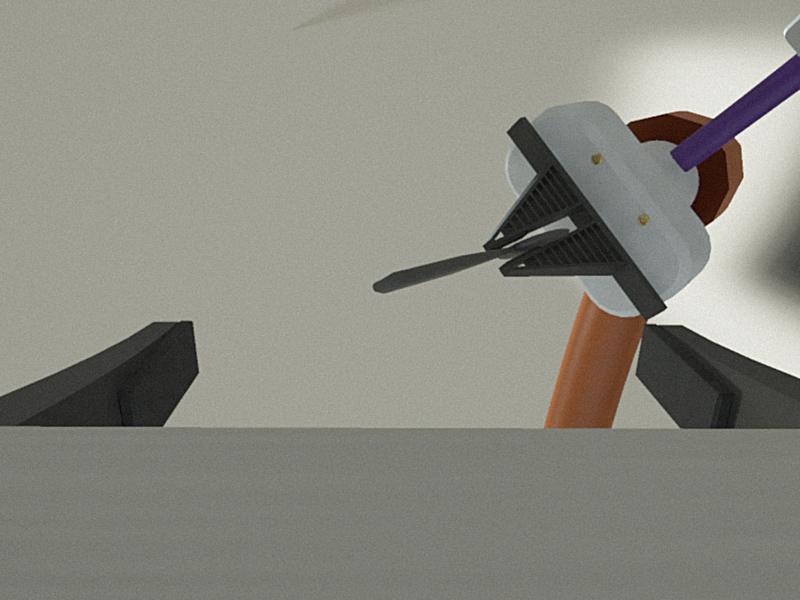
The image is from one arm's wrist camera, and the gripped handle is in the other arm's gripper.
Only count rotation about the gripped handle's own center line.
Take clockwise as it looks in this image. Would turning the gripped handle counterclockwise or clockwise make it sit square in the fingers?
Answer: counterclockwise
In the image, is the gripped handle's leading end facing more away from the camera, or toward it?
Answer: toward
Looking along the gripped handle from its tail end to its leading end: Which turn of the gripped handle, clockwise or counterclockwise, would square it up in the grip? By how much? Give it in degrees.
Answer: 12° clockwise
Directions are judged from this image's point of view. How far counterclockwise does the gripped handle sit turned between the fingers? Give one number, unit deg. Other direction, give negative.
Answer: -12
